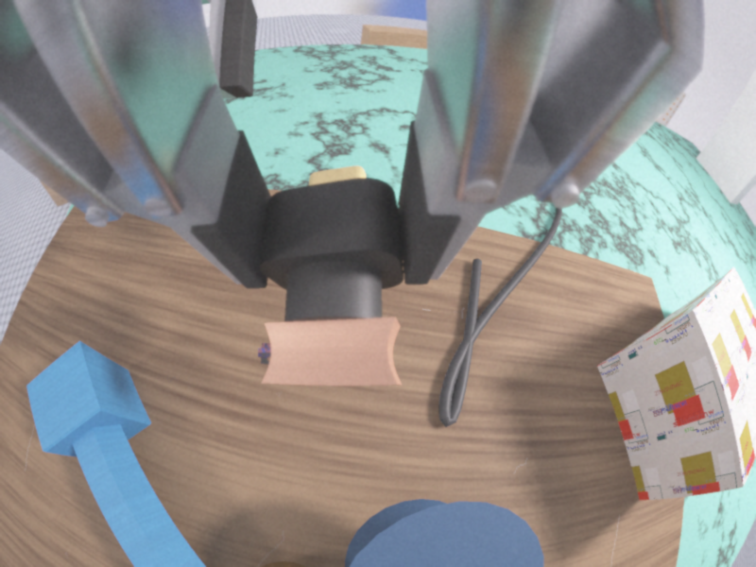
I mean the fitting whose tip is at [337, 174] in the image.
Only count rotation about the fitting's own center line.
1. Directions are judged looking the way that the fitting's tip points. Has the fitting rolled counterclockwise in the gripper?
Yes
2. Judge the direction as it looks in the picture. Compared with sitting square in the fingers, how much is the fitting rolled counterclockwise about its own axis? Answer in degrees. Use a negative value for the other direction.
12
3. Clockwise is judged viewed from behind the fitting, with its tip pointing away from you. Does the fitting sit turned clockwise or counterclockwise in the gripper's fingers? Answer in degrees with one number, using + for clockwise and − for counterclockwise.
-12
